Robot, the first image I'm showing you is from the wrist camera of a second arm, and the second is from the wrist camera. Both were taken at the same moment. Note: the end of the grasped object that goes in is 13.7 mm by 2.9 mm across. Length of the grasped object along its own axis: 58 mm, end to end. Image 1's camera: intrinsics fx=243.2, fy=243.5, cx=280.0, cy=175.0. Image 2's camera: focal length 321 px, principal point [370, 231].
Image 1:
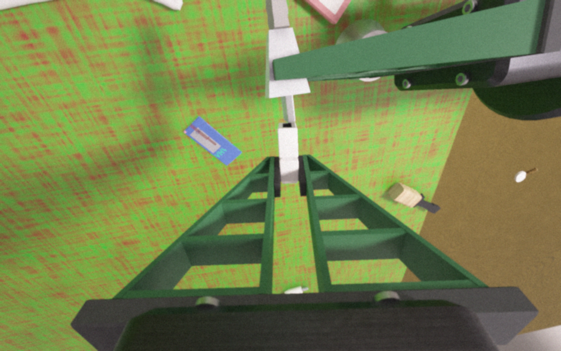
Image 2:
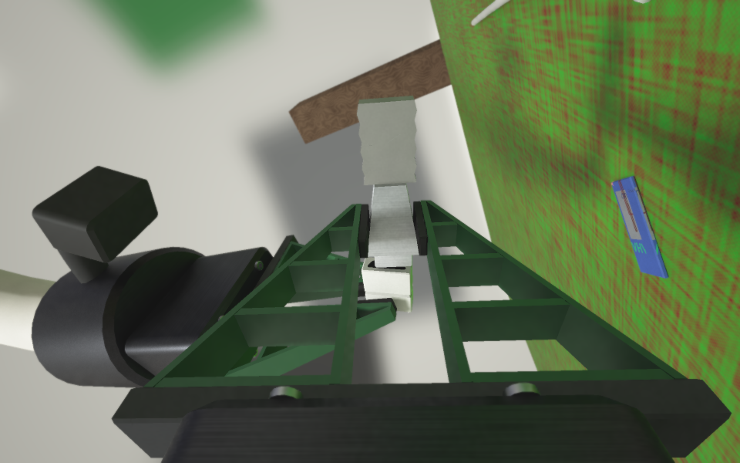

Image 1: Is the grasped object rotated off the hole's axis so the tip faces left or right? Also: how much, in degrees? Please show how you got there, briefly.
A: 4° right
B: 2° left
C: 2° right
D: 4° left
Tip at [289, 120]
30 mm back along its center line: [280, 45]
If it were straight, that would be at [285, 44]
The difference has a component of 5.4 px left
At about 2.5 px/mm, that's 5.4 / 2.5 = 2.2 mm
Its tail end leans asin(2.2 / 30) = 4° that way, so its tip points right
So: A
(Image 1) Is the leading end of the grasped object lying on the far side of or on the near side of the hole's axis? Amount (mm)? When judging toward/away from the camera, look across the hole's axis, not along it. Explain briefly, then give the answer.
Image 1: tip at [289, 120], hole at [287, 125]
Image 2: tip at [393, 264], hole at [386, 264]
Let g be the gap along the axis, d the offset away from image 1's camera, and s the offset to the right in image 1
s ≈ 1.0 mm
In image 1 it looks 1.8 mm out along the axis: 0.99 g + 0.14 d = 1.8
In image 2 it looks 2.5 mm across the axis (right is positive): 0.97 d - 0.22 s = 2.5
Solving: g = 1.4 mm, d = 2.8 mm
So: far side, 2.8 mm
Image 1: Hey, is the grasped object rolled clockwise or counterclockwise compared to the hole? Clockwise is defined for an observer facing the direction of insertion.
counterclockwise
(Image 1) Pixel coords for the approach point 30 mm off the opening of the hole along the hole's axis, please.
[283, 47]
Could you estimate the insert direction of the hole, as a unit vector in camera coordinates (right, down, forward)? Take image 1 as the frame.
[0.06, 0.94, 0.33]
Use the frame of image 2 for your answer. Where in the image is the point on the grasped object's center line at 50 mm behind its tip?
[387, 130]
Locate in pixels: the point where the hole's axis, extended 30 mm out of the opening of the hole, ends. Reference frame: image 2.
[380, 198]
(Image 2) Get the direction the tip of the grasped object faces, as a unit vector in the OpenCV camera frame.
[0.08, 0.82, 0.56]
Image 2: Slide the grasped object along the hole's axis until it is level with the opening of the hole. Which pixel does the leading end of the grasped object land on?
[393, 267]
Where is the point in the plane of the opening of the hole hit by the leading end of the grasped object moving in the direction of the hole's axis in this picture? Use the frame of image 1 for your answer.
[289, 124]
